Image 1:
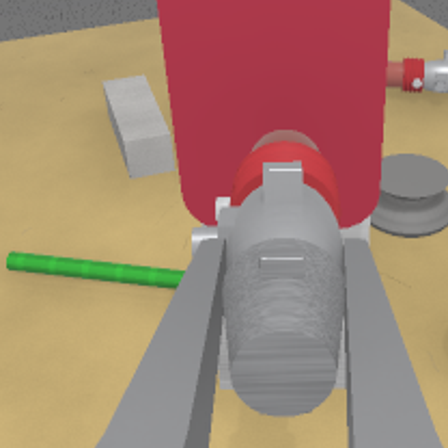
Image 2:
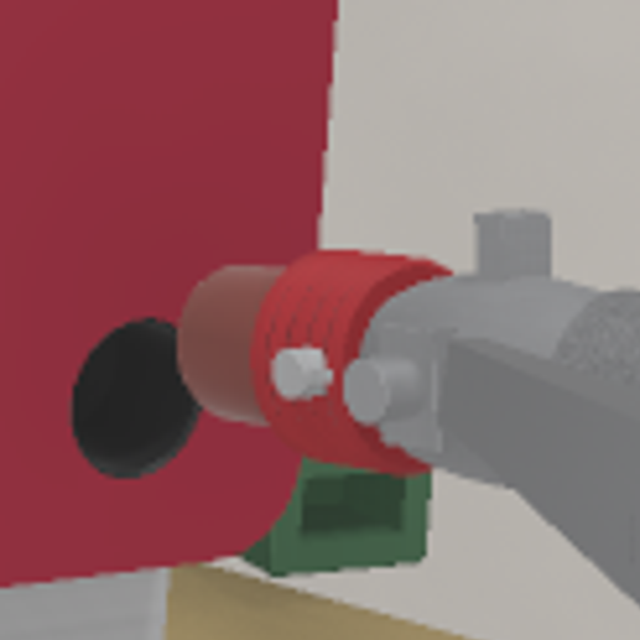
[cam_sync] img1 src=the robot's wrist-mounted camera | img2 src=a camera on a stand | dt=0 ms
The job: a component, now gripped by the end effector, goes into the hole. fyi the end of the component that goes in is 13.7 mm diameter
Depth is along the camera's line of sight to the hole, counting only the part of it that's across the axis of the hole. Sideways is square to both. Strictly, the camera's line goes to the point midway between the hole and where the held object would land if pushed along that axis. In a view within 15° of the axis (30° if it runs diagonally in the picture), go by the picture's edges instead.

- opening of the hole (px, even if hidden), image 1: [287, 166]
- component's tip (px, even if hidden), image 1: [285, 162]
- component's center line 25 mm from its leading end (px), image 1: [285, 221]
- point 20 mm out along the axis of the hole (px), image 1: [284, 223]
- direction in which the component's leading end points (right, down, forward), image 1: [-0.04, -0.41, 0.91]
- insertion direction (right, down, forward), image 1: [-0.01, -0.56, 0.83]
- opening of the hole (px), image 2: [138, 399]
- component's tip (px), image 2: [234, 341]
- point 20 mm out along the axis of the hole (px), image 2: [276, 462]
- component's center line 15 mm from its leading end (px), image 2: [349, 357]
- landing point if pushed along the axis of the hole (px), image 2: [146, 304]
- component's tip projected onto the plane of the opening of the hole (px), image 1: [287, 129]
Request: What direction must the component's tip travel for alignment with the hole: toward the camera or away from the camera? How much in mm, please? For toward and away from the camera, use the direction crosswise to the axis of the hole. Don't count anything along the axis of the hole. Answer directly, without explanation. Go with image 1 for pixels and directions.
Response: away, 8.9 mm
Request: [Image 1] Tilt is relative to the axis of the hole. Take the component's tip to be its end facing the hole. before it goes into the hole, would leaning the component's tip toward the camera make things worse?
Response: no
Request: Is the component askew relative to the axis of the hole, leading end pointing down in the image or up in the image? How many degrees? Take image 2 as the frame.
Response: down, 10°
